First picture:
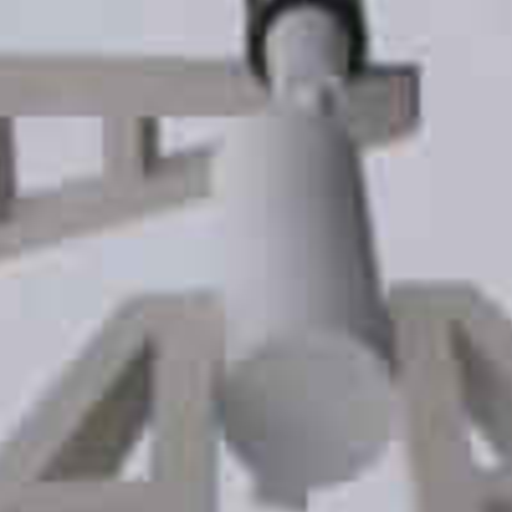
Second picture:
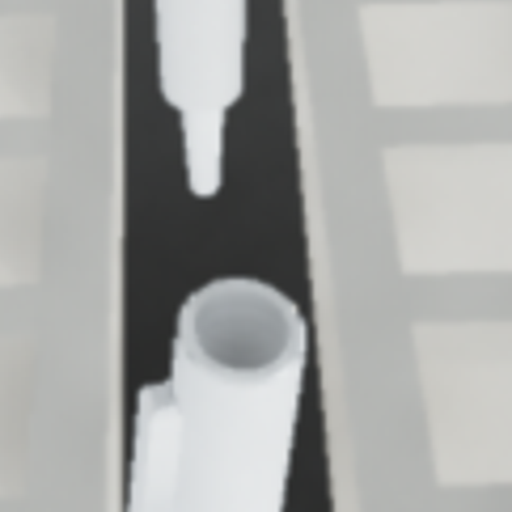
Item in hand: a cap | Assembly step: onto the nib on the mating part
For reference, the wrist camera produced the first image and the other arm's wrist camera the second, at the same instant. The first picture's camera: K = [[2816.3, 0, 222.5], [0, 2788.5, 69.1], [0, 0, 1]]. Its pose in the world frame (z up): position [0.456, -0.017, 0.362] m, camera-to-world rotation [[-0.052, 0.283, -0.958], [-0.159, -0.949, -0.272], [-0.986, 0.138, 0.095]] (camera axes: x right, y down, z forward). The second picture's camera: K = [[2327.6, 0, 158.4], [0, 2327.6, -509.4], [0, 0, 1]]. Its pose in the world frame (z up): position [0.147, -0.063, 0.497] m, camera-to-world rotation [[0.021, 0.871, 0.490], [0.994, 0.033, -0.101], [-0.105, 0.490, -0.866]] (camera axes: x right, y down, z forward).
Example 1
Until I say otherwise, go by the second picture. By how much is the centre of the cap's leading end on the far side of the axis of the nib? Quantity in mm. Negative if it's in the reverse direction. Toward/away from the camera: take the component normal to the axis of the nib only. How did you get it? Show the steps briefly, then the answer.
The second picture: leading end at [241, 329], nib at [204, 184]
The first picture: leading end at [286, 174], nib at [316, 147]
Let g be the gap along the axis, d the offset away from the second picture's camera, and s the offset to the right in the second picture
s ≈ 2.6 mm
In the second picture it looks 10.5 mm out along the axis: 0.66 g - 0.75 d + 0.01 s = 10.5
In the first picture it looks -2.0 mm across the axis (right is positive): 1.0 d + 0.03 s = -2.0
Solving: g = 13.5 mm, d = -2.1 mm
Answer: -2.1
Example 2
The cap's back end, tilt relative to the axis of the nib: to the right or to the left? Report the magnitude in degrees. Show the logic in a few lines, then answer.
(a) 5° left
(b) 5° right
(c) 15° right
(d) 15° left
Leading end at [241, 329]
20 mm back along its center line: [221, 490]
If it were straight, that would be at [243, 493]
The difference has a component of 22.3 px to the left
At about 12.56 px/mm, that's 22.3 / 12.56 = 1.8 mm
Its back end leans asin(1.8 / 20) = 5° that way, so its leading end points to the right
Answer: a
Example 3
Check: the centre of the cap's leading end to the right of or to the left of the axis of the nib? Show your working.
Leading end at [241, 329], nib at [204, 184]
Gap along the axis ≈ 13.4 mm
Pushed straight on, it lands at [240, 207]
Its miss has a component of 35.9 px to the right
Scale that way ≈ 13.83 px/mm
Offset = 35.9 / 13.83 = 2.6 mm
Answer: right
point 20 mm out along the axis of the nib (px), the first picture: [326, 245]
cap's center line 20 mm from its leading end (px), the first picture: [299, 312]
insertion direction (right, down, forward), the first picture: [0.00, -0.28, 0.96]
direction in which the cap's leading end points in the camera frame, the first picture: [-0.02, -0.36, 0.93]
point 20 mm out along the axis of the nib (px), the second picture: [208, 362]
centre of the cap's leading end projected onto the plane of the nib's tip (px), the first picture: [283, 113]
